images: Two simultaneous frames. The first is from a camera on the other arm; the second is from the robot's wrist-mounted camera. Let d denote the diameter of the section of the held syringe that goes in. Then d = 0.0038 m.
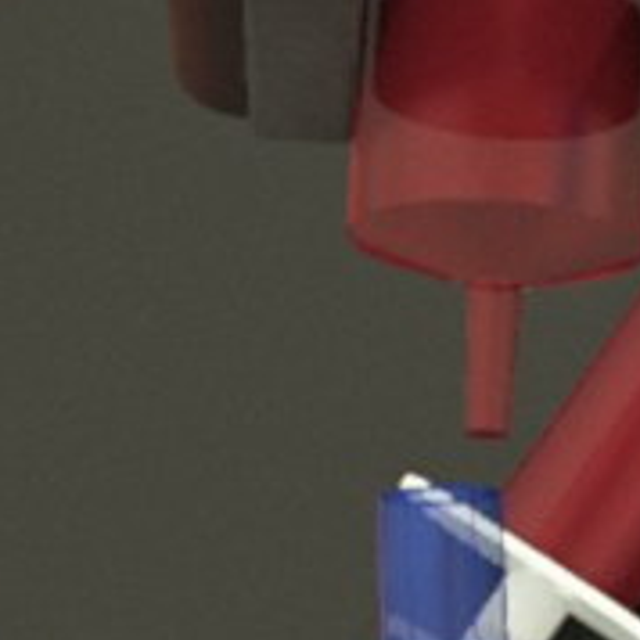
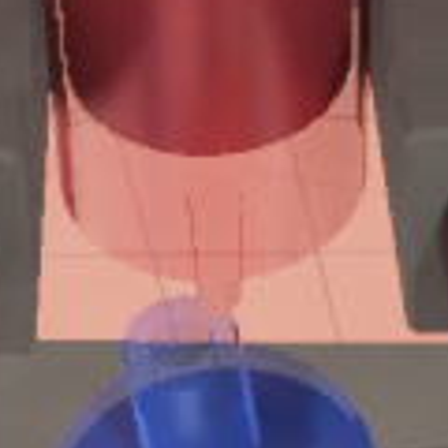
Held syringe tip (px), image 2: (219, 297)
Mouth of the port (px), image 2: (180, 342)
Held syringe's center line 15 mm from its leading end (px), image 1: (499, 225)
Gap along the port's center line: 4.3 mm
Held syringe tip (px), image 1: (486, 434)
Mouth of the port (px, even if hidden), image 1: (439, 496)
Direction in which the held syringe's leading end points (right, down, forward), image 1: [-0.06, 0.98, -0.17]
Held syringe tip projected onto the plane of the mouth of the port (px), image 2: (226, 335)
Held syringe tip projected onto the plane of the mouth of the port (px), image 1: (488, 494)
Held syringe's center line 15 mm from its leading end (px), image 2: (212, 150)
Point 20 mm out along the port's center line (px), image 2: (140, 155)
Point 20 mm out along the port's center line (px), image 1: (429, 214)
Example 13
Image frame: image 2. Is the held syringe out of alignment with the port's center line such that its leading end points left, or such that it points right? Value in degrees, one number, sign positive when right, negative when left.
-6
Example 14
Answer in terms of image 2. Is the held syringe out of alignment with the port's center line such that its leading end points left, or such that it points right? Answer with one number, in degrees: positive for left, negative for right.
6
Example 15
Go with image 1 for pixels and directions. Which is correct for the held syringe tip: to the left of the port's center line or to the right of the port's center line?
Right
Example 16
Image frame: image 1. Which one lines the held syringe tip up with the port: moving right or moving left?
Left
